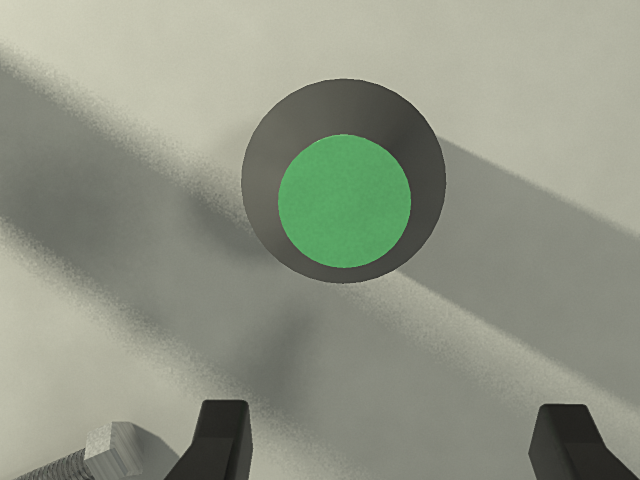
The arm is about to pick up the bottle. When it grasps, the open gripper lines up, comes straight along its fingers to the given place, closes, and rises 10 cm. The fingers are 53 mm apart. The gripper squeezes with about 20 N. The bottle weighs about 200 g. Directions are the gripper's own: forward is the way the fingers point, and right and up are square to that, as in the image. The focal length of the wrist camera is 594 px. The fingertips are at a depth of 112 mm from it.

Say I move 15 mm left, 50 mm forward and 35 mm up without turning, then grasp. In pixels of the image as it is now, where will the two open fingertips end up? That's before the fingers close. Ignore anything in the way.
[201, 150] and [430, 150]

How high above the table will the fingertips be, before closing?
122 mm

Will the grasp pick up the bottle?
Yes.
